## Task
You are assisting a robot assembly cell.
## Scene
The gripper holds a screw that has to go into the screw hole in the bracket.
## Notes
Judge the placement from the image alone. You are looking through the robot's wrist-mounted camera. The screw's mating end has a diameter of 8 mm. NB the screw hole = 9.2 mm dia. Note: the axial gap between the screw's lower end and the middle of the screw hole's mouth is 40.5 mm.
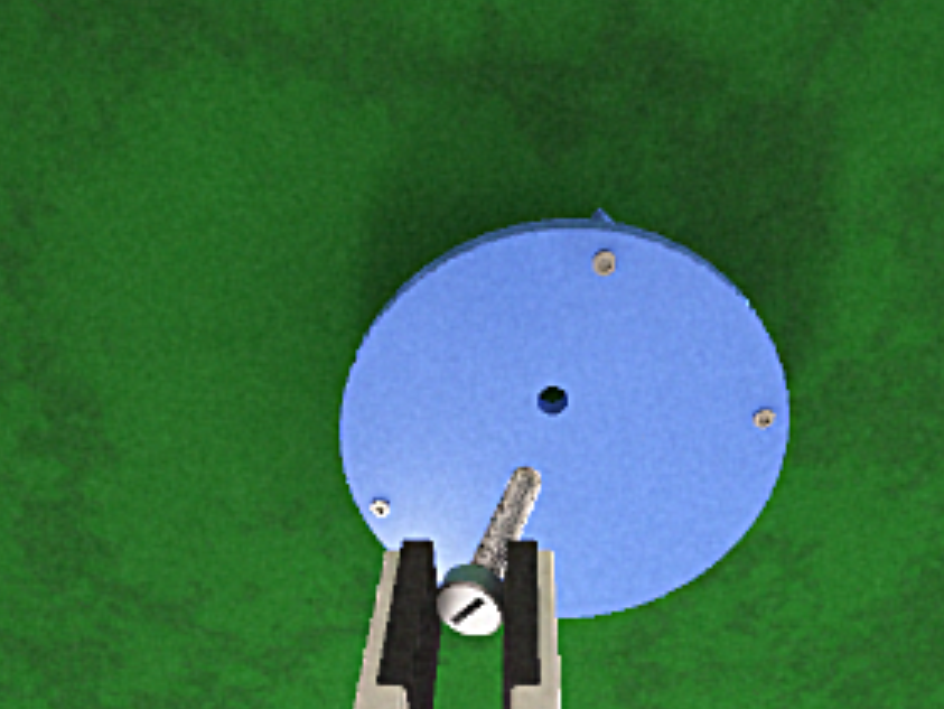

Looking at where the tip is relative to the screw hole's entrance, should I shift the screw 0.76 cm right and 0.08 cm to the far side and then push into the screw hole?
No. Tilt the screw's tail end 14 degrees right, pivoting on its tip. Then make that move, and guide it straight in.

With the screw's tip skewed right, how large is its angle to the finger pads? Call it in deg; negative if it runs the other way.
14

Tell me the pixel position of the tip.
[527, 478]

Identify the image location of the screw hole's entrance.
[552, 400]

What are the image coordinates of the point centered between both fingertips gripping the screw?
[472, 584]

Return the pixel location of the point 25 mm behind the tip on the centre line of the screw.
[501, 536]

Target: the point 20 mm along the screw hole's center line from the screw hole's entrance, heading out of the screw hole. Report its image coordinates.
[554, 437]

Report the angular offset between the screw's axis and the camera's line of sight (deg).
36

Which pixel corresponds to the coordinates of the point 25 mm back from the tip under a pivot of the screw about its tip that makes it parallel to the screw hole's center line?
[527, 540]

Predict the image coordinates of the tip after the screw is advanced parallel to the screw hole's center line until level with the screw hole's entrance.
[526, 399]
